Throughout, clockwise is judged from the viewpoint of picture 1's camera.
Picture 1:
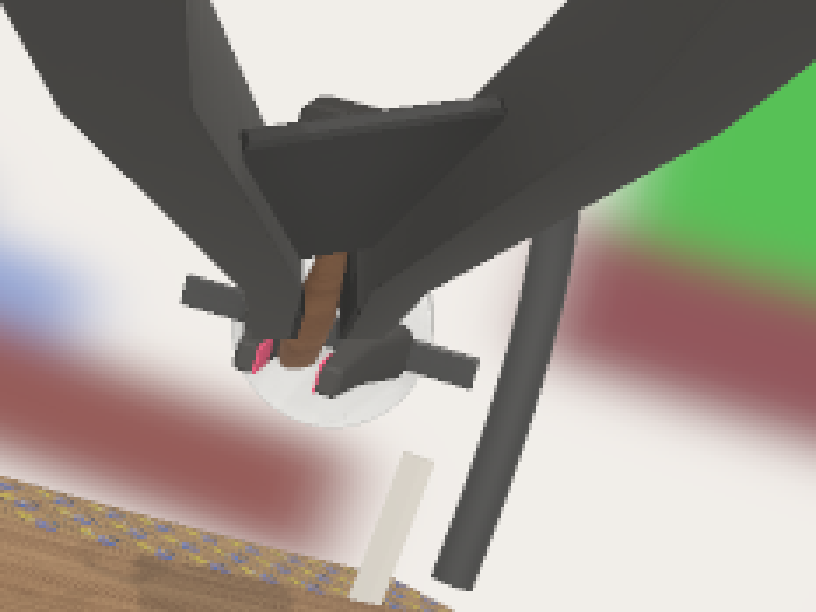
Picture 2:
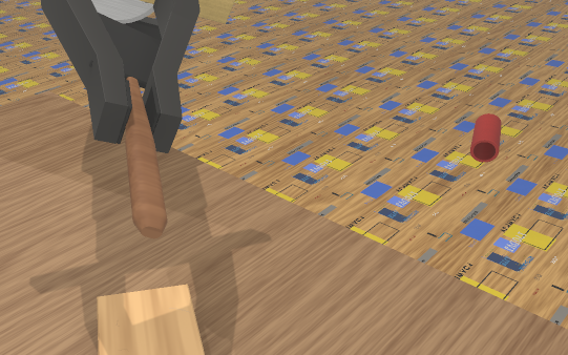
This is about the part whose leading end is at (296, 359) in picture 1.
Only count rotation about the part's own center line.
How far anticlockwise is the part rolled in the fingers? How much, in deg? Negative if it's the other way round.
10

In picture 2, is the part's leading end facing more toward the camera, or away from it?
Toward

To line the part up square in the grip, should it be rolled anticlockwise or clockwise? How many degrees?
10 degrees clockwise

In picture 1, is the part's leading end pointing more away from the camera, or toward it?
Away
